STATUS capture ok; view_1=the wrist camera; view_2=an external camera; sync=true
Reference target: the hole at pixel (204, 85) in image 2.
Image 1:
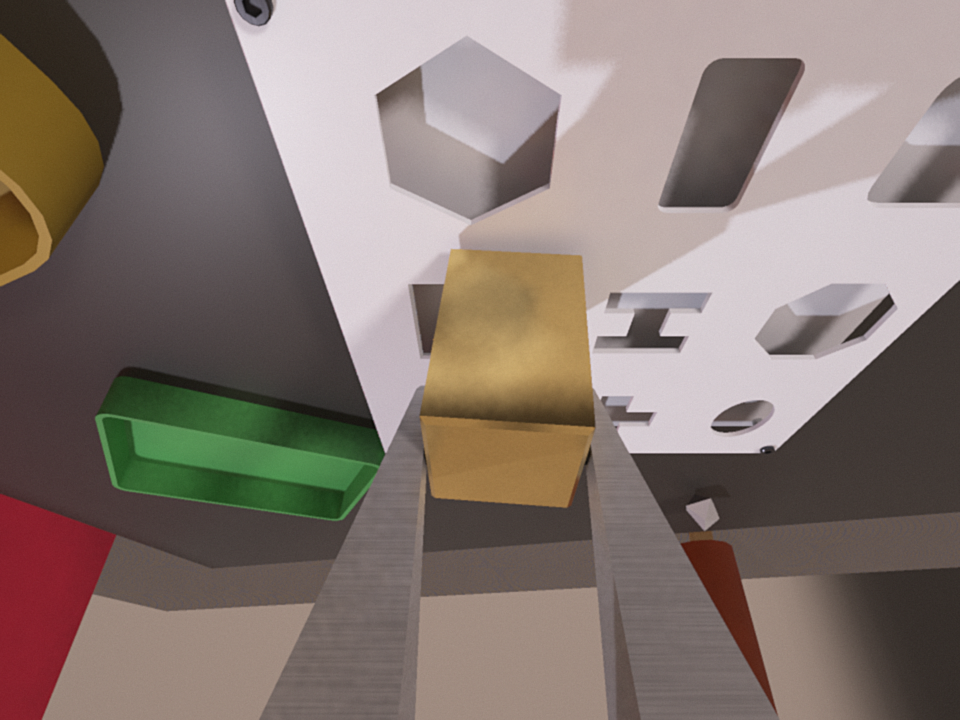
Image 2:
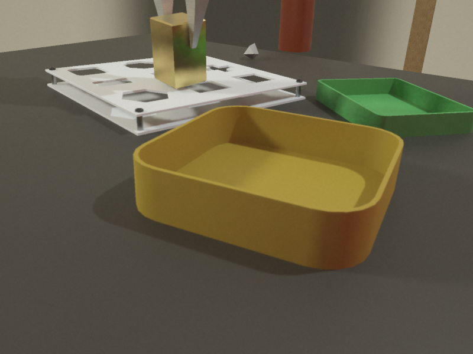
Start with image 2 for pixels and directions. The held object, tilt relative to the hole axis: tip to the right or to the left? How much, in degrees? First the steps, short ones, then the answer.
Tip at [180, 80]
50 mm back along its center line: [177, 26]
If it were straight, that would be at [179, 25]
The difference has a component of 1.7 px to the left
At about 1.13 px/mm, that's 1.7 / 1.13 = 1.5 mm
Its rear end leans asin(1.5 / 50) = 2° that way, so its tip points to the right
Answer: 2° right
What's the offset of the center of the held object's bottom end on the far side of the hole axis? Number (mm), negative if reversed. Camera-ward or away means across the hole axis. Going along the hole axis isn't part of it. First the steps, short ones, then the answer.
Image 2: tip at [180, 80], hole at [204, 85]
Image 1: tip at [512, 298], hole at [472, 325]
Let g be the gap along the axis, d the offset away from image 2's camera, and s the offset to the right in image 2
s ≈ -22.3 mm
In image 2 it looks 4.7 mm out along the axis: 0.97 g + 0.24 d + 0.01 s = 4.7
In image 1 it looks 11.7 mm across the axis (right is positive): 0.82 d - 0.57 s = 11.7
Solving: g = 5.4 mm, d = -1.2 mm
Answer: -1.2
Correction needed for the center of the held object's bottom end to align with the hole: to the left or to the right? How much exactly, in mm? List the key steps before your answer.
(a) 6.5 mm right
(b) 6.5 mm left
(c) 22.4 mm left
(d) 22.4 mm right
Tip at [180, 80], hole at [204, 85]
Gap along the axis ≈ 5.2 mm
Pushed straight in, it lands at [180, 85]
Its miss has a component of 23.5 px to the left
Scale that way ≈ 1.05 px/mm
Offset = 23.5 / 1.05 = 22.4 mm
Answer: d
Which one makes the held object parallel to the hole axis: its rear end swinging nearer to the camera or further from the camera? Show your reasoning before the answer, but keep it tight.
If it were straight, the held object would be seen about 77° from end-on
It's seen about 70° from end-on
Its rear end leans 77 - 70 = 7° nearer to the camera, so its tip points further from the camera
Answer: Further
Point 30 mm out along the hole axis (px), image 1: [471, 403]
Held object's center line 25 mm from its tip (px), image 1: [509, 362]
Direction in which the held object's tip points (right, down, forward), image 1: [0.08, -0.76, 0.64]
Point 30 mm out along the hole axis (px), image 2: [204, 53]
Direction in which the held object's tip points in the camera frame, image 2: [-0.02, 0.85, 0.53]
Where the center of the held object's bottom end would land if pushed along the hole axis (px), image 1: [512, 285]
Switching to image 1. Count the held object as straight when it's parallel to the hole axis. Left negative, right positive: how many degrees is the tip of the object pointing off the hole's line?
4°
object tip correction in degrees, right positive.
-4
